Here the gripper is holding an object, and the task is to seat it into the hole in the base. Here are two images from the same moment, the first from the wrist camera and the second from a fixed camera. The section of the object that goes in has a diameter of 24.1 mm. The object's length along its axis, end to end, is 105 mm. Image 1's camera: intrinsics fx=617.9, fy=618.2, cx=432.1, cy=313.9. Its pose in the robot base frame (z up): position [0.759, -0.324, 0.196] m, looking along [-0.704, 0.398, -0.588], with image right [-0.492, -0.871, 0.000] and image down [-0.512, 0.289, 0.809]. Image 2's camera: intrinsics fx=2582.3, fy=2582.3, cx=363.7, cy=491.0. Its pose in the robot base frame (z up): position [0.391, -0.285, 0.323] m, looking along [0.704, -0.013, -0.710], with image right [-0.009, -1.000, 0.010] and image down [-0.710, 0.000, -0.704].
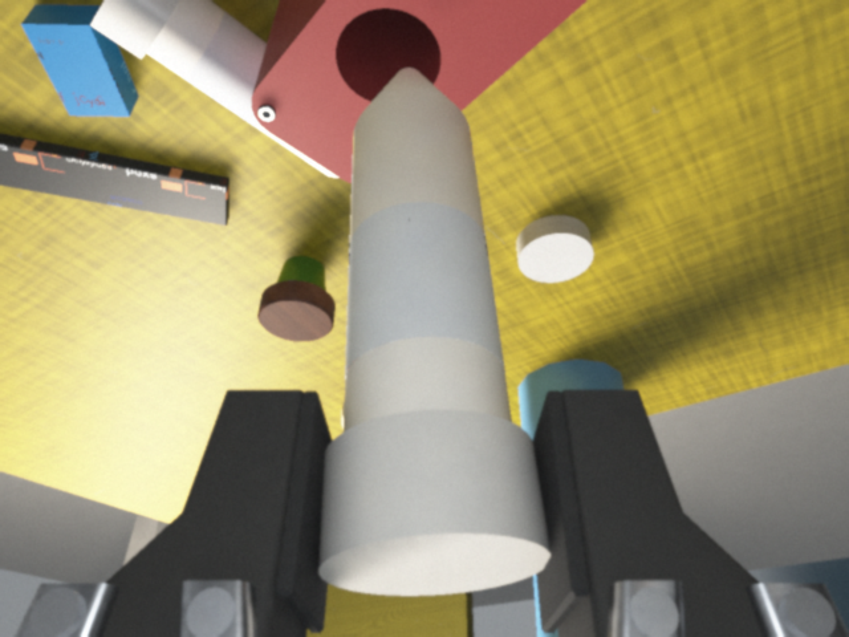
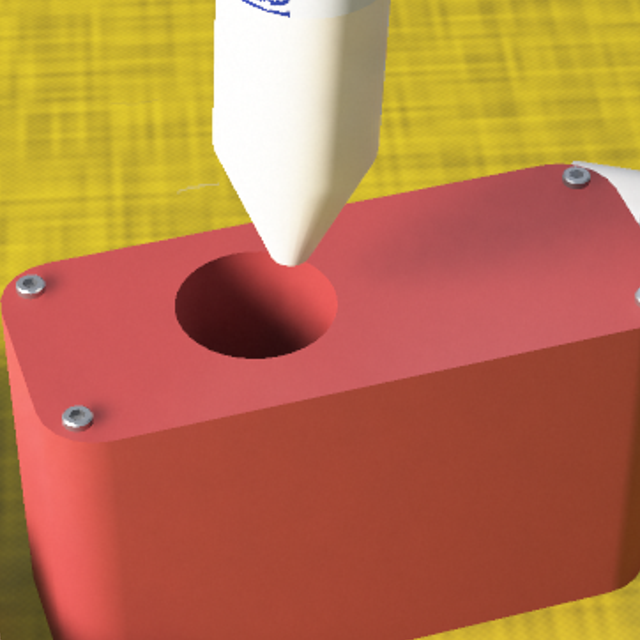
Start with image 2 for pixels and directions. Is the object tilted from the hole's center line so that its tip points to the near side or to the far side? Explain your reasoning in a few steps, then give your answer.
Tip at (290, 252)
30 mm back along its center line: (298, 94)
If it were straight, that would be at (288, 90)
The difference has a component of 3.3 px to the near side
At about 4.22 px/mm, that's 3.3 / 4.22 = 0.8 mm
Its tail end leans asin(0.8 / 30) = 2° that way, so its tip points to the far side
=> Far side
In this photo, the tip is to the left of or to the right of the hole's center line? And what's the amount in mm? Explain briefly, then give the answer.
Tip at (290, 252), hole at (256, 304)
Gap along the axis ≈ 11.0 mm
Pushed straight in, it lands at (291, 307)
Its miss has a component of 34.9 px right
Scale that way ≈ 6.49 px/mm
Offset = 34.9 / 6.49 = 5.4 mm
=> Right, 5.4 mm
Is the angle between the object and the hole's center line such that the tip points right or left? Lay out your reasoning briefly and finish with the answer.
Tip at (290, 252)
30 mm back along its center line: (298, 94)
If it were straight, that would be at (288, 90)
The difference has a component of 10.1 px right
At about 7.01 px/mm, that's 10.1 / 7.01 = 1.4 mm
Its tail end leans asin(1.4 / 30) = 3° that way, so its tip points left
=> Left
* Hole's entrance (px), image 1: (388, 60)
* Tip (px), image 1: (408, 79)
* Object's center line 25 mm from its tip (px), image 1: (412, 152)
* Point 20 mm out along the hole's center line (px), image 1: (384, 111)
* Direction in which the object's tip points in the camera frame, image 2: [-0.06, 0.68, 0.73]
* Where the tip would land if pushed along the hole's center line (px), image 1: (409, 52)
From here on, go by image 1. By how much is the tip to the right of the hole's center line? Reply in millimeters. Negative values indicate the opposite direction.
+4.9
